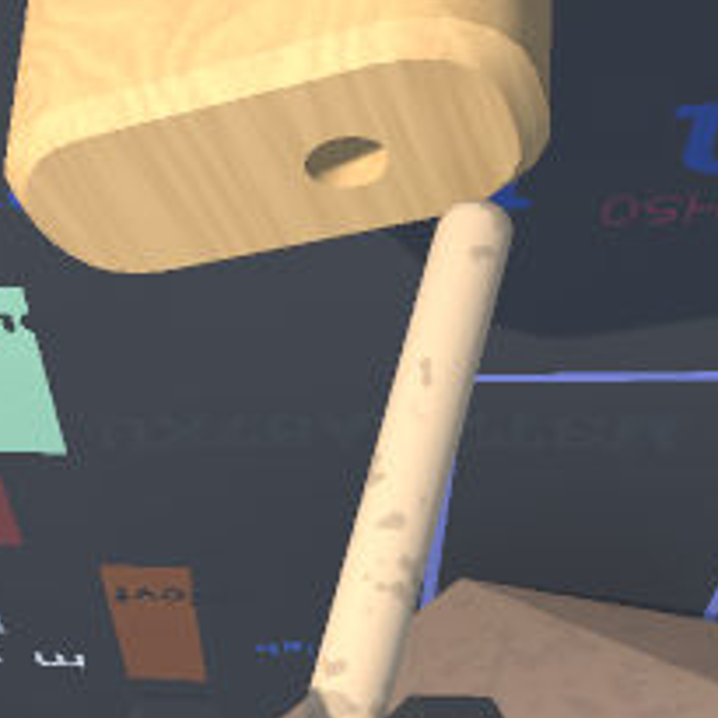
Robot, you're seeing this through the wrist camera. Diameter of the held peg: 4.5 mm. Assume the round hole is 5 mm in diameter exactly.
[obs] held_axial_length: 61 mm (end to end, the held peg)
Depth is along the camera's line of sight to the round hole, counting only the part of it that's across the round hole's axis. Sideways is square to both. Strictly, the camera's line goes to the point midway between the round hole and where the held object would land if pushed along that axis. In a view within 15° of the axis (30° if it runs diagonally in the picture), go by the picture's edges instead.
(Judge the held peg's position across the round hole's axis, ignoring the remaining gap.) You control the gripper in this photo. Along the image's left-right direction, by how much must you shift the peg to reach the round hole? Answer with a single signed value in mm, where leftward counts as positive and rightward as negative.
+7.9 mm
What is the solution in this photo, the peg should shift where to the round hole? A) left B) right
A
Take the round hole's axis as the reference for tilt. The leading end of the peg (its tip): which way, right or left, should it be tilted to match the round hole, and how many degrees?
Left, 11°
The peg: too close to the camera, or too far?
Too far
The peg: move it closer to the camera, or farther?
Closer
